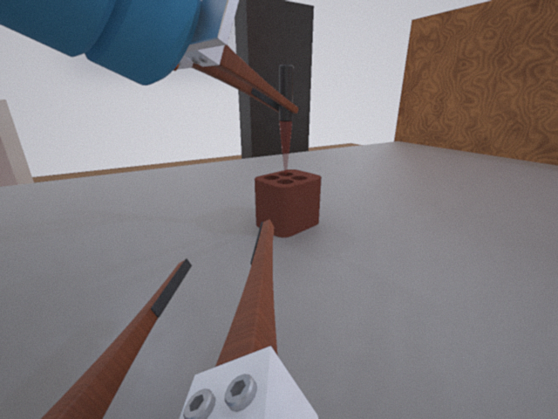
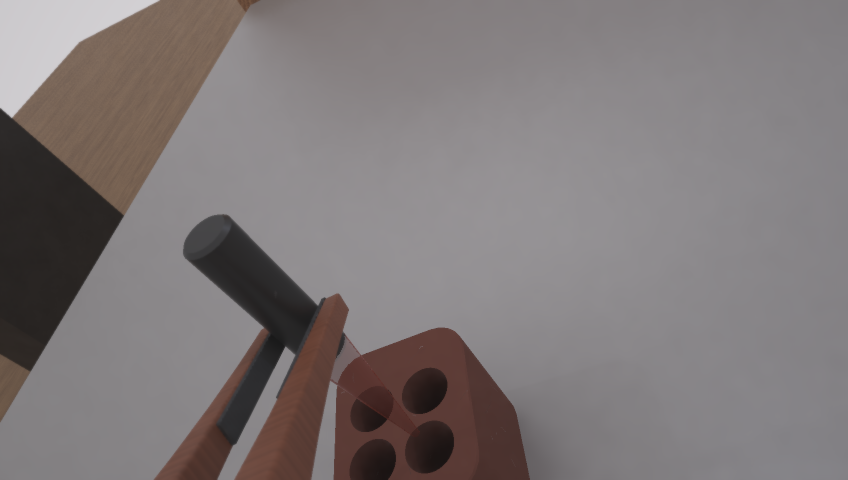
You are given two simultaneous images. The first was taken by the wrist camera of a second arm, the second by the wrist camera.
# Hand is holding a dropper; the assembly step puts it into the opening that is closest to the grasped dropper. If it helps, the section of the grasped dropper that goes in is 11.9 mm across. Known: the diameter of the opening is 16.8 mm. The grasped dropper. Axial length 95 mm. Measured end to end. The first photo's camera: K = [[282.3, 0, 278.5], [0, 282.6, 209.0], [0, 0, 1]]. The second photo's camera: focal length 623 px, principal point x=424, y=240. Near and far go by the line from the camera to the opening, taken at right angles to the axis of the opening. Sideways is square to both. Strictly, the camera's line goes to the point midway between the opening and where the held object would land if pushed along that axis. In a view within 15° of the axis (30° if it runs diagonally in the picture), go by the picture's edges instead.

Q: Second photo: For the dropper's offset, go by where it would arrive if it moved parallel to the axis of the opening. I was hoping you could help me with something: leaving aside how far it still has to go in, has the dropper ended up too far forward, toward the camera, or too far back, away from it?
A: back

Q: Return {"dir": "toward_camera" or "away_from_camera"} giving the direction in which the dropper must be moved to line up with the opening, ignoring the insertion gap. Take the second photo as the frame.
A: {"dir": "toward_camera"}

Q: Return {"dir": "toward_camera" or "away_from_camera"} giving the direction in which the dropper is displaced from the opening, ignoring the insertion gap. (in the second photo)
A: {"dir": "away_from_camera"}
